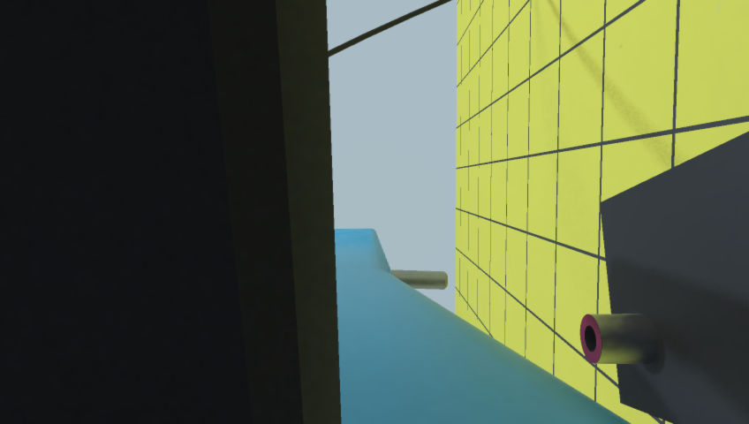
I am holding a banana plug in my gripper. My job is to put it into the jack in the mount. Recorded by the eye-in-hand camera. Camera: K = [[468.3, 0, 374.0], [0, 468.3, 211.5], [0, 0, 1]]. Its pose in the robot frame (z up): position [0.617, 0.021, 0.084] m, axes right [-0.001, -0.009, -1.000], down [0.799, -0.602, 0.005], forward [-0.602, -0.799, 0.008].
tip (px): (446, 280)
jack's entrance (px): (590, 338)
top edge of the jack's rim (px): (589, 325)
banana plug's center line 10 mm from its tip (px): (401, 279)
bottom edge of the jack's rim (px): (591, 351)
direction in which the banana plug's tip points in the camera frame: [1.00, 0.03, 0.01]
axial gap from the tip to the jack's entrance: 21.5 mm
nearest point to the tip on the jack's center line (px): (465, 338)
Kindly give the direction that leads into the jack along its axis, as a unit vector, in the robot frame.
[0.00, 0.00, -1.00]
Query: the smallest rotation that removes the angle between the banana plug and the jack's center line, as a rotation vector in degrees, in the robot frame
[2, 1, 0]
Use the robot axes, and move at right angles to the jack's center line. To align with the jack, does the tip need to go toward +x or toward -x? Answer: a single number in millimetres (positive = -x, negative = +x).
-18.8
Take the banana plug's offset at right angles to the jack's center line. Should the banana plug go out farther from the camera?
No
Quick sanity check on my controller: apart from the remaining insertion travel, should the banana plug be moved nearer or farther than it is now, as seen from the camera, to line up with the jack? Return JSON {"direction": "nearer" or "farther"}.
{"direction": "nearer"}
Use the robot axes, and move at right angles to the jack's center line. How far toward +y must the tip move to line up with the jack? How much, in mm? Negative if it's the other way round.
13.5
